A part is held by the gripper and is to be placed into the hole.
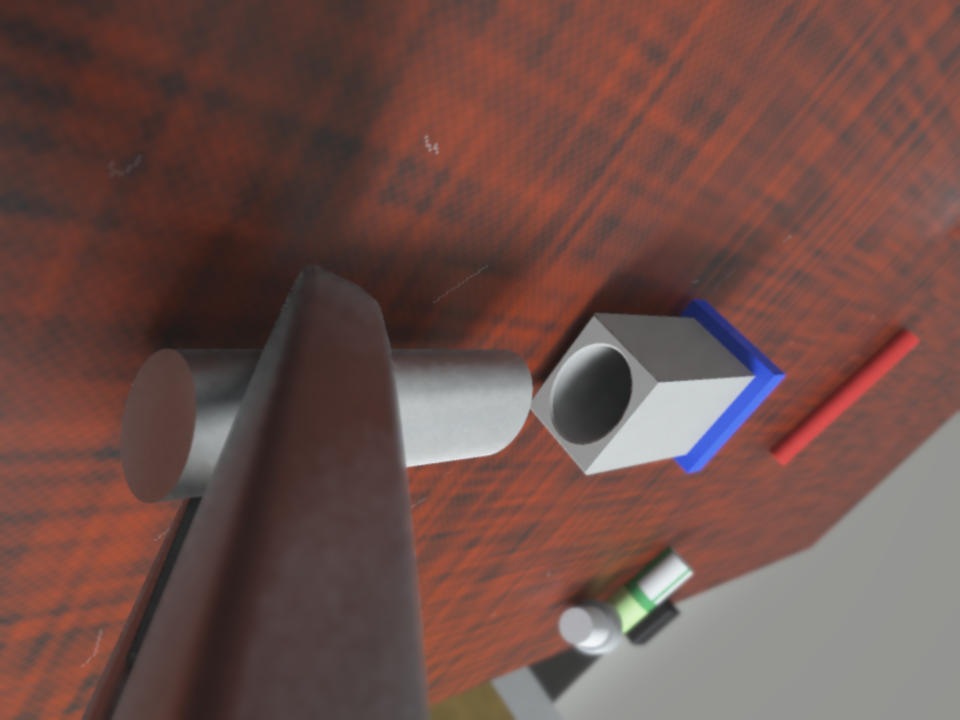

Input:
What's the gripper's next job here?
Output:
It's lined up and straight, so slide it straight in.
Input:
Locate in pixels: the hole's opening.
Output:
(589, 394)
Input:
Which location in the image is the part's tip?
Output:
(491, 403)
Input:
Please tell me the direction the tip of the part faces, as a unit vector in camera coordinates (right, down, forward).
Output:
[0.66, 0.00, 0.75]
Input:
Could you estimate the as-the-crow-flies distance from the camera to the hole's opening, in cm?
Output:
15.8 cm
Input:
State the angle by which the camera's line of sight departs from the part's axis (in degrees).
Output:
41°
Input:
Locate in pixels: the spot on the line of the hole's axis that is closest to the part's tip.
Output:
(490, 402)
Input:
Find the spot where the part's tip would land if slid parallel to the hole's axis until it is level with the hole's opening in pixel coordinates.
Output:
(590, 395)
